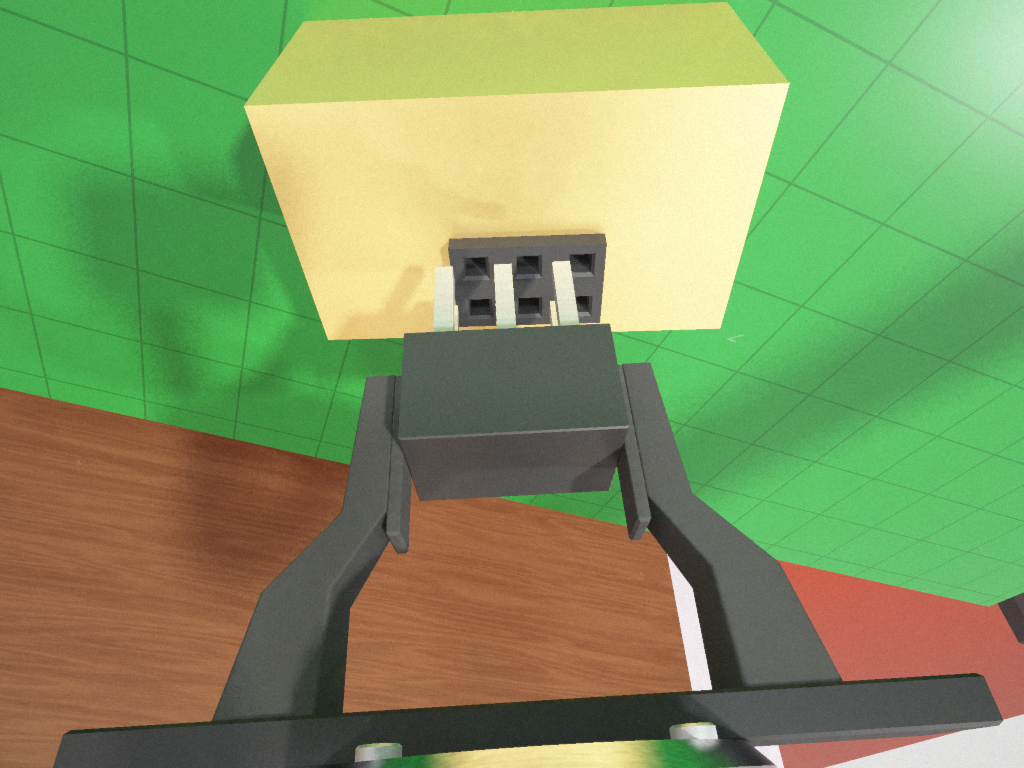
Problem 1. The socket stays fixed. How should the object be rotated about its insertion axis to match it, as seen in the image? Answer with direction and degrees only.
counterclockwise 2 degrees
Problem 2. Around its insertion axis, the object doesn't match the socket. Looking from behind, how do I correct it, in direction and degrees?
Counter-clockwise by 2°
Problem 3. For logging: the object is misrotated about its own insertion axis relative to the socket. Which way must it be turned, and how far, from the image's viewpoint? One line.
counterclockwise 2 degrees
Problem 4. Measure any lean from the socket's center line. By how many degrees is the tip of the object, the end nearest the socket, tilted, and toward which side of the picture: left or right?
3° to the left
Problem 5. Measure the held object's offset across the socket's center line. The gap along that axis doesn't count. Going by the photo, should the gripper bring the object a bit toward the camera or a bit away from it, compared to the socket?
A bit away from the camera, 7.1 mm.
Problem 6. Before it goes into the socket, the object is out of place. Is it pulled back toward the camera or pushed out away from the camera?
Pulled back
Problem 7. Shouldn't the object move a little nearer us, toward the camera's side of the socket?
No
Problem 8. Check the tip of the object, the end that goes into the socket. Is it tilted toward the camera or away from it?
Toward the camera
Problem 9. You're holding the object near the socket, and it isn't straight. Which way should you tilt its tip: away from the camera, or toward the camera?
away
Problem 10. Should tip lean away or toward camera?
away
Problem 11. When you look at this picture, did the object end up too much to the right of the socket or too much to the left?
left
